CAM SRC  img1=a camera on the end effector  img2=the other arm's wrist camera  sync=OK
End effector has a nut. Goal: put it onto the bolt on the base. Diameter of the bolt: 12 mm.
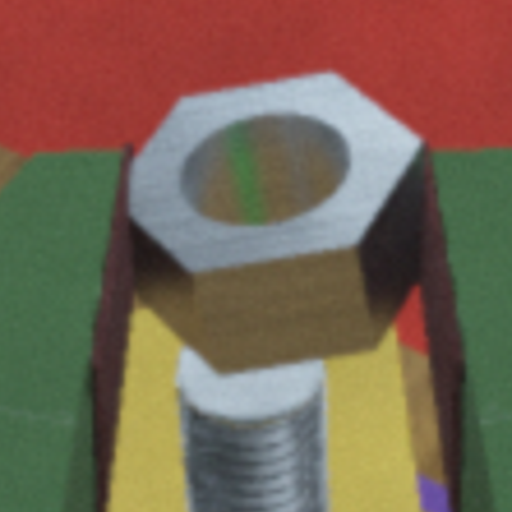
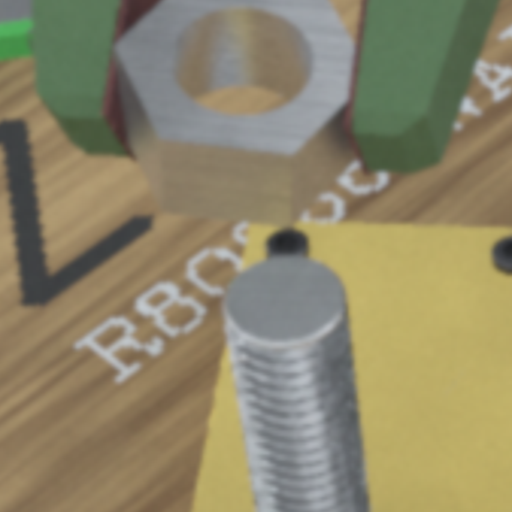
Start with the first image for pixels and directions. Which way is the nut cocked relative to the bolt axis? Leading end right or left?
right
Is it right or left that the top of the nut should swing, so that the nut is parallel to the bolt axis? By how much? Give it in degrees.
8° right
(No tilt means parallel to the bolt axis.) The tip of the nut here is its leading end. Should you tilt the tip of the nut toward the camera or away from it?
away
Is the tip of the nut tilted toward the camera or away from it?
toward
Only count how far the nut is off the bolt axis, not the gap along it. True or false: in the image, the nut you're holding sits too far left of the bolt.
False
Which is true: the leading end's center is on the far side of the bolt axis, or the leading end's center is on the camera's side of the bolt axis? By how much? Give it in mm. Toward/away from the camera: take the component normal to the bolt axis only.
4.9 mm to the camera's side
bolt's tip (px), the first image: x=250, y=364
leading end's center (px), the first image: x=288, y=275
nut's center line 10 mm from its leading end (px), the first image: x=265, y=170
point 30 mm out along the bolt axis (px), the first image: x=233, y=82
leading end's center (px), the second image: x=241, y=138
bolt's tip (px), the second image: x=284, y=298
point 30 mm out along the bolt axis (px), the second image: x=250, y=50
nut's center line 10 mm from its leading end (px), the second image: x=242, y=62
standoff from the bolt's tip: 15.3 mm
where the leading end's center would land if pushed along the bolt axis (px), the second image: x=259, y=257
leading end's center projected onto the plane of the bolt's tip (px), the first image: x=294, y=411
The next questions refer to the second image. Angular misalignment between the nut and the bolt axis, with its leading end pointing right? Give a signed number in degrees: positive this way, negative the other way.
-6
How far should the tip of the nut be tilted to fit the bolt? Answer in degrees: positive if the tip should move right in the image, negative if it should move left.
+6°
